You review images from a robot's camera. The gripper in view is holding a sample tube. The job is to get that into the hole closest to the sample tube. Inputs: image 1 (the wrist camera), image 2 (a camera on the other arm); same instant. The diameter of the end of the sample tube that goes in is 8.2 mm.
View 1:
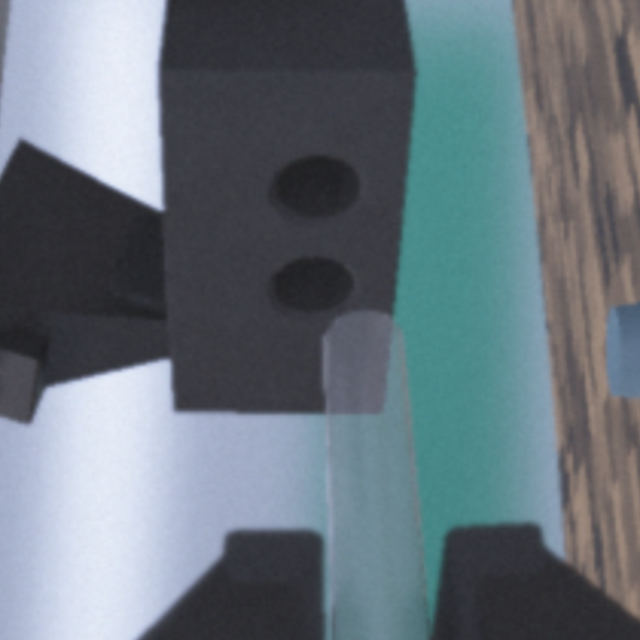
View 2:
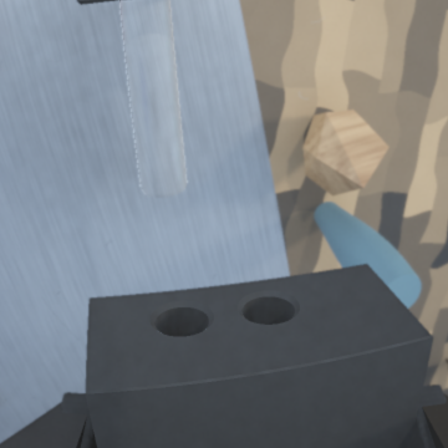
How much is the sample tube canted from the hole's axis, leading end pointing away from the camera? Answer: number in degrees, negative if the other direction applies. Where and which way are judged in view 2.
+1
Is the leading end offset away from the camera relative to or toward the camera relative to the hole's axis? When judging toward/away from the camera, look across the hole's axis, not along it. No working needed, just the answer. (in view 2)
away
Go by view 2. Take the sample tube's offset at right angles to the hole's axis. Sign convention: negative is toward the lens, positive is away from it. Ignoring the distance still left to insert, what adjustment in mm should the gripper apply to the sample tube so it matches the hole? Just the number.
-3.8
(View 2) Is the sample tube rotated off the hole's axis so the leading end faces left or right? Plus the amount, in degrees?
right, 3°
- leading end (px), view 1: x=363, y=335
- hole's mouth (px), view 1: x=318, y=192
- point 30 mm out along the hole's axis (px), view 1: x=326, y=381
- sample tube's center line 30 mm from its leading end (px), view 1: x=376, y=564
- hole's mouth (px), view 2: x=181, y=317
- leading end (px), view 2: x=164, y=189
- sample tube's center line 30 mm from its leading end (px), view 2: x=146, y=15
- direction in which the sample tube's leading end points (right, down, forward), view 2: [0.08, 0.96, 0.25]
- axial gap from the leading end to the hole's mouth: 24.6 mm
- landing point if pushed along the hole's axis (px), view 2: x=172, y=307
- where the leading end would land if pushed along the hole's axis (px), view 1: x=352, y=184
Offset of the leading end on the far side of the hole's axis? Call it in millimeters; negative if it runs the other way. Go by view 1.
-0.9
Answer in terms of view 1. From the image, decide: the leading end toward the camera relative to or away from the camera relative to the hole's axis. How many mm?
toward, 0.9 mm
